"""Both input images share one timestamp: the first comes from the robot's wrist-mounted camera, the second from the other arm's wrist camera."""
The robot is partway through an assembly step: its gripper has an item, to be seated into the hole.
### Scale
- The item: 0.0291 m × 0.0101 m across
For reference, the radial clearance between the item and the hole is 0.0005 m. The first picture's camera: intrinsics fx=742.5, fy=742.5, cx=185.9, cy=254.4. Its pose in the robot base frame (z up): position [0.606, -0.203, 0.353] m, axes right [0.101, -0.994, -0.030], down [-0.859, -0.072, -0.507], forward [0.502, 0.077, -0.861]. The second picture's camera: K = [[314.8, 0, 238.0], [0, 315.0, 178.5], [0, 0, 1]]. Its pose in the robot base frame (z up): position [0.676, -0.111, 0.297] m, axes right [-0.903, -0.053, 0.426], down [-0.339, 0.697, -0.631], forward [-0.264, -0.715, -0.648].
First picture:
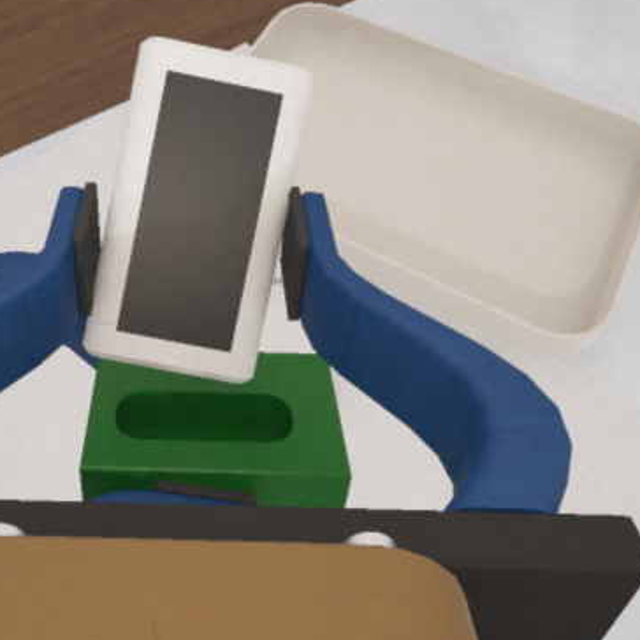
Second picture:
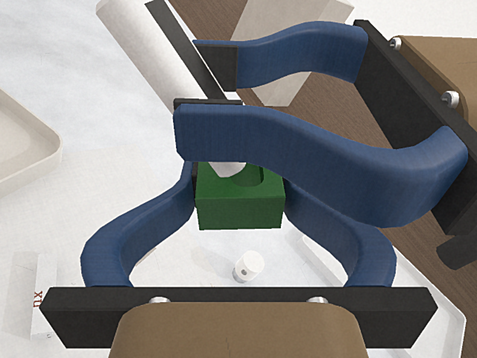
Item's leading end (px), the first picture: (167, 365)
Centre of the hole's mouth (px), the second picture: (245, 156)
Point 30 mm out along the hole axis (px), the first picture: (210, 273)
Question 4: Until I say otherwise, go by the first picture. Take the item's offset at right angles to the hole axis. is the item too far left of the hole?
yes
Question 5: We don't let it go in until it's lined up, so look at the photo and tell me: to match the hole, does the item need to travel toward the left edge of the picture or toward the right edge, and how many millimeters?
Toward the right edge, 6.5 mm
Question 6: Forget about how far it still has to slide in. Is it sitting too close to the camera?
No
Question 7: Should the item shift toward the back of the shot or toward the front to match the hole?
Toward the front
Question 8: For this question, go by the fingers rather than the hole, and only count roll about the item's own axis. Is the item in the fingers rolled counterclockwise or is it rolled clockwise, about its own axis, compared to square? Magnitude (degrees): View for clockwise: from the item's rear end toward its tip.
2.8° counterclockwise
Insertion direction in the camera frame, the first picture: [-0.02, 0.82, 0.57]
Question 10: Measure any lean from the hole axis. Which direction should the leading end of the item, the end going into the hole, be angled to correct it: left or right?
right
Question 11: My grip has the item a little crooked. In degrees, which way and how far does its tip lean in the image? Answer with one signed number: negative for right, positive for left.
10.1°
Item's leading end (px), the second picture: (235, 151)
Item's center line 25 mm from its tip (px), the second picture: (190, 86)
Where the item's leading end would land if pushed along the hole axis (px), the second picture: (235, 169)
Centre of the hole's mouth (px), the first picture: (204, 415)
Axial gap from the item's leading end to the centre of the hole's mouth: 7.7 mm
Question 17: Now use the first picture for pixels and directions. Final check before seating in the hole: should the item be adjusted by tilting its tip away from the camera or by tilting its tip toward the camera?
It should be adjusted by tilting its tip 31.4° away from the camera.
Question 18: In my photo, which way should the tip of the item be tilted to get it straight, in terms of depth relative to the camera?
Away from the camera
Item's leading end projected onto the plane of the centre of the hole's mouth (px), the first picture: (166, 397)
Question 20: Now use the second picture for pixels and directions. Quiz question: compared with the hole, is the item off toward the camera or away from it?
Toward it
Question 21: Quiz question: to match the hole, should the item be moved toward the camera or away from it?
Away from it
